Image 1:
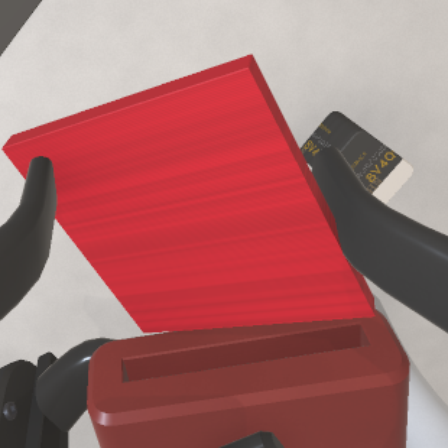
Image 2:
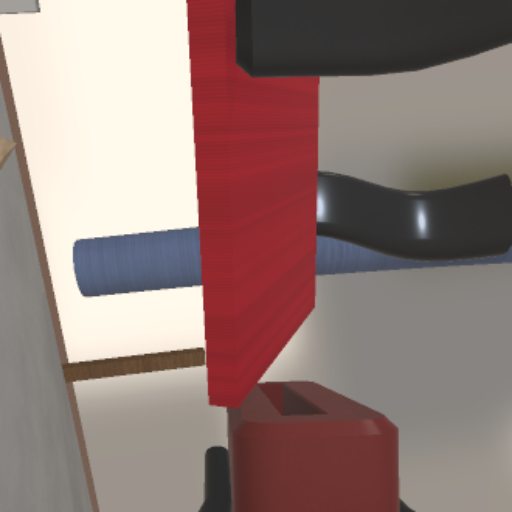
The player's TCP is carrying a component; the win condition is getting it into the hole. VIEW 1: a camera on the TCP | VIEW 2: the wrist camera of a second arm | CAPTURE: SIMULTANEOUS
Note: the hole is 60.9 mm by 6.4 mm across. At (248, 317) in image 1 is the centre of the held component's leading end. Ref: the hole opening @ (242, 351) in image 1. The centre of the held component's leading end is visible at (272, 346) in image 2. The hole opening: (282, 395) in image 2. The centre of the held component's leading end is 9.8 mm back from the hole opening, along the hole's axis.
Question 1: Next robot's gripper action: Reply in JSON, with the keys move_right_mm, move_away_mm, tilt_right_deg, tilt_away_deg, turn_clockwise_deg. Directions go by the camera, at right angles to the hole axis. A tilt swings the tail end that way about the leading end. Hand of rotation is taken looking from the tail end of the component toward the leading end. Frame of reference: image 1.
{"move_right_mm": -2.4, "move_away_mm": -1.8, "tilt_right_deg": 19, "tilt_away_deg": 1, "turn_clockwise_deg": -21}
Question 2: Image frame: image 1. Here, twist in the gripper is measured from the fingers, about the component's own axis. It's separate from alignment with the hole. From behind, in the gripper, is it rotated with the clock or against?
with
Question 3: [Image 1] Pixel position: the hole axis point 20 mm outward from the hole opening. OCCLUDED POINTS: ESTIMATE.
(234, 293)
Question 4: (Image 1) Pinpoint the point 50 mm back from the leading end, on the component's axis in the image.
(150, 166)
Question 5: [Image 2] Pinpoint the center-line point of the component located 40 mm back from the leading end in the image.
(270, 136)
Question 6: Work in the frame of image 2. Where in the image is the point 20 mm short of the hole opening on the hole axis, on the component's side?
(280, 295)
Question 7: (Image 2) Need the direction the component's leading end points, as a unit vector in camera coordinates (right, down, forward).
[0.03, 0.93, 0.38]
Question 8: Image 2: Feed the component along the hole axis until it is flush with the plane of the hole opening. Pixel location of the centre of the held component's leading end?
(274, 394)
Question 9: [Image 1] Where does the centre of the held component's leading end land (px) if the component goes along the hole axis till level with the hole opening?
(251, 345)
